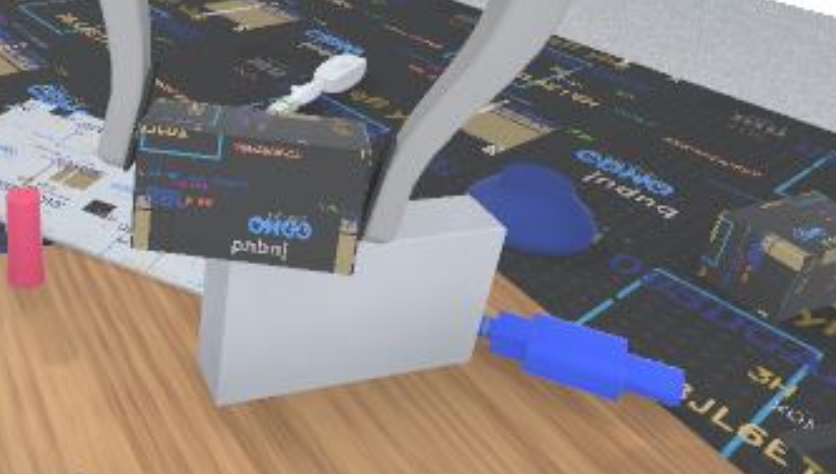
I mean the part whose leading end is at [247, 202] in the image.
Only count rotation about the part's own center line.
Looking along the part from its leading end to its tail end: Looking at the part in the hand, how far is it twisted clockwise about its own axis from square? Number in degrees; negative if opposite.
-10
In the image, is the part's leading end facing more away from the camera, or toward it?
Toward
